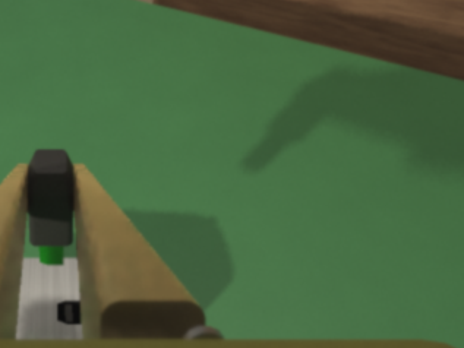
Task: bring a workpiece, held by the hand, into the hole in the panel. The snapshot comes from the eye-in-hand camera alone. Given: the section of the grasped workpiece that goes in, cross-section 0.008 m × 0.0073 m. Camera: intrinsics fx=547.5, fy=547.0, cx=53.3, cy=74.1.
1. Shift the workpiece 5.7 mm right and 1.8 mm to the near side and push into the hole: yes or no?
Yes. It's already straight, so go ahead.
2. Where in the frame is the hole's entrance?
(68, 311)
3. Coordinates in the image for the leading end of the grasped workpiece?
(51, 255)
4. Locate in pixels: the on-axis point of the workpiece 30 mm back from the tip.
(50, 183)
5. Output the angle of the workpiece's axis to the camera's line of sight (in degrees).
39°
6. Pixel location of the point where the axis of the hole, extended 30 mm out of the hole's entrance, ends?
(70, 254)
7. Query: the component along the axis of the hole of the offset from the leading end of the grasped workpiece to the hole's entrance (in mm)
27.0 mm
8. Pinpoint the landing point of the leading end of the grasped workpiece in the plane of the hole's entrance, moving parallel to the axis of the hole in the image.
(51, 306)
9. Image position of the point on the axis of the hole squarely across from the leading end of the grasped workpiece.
(70, 260)
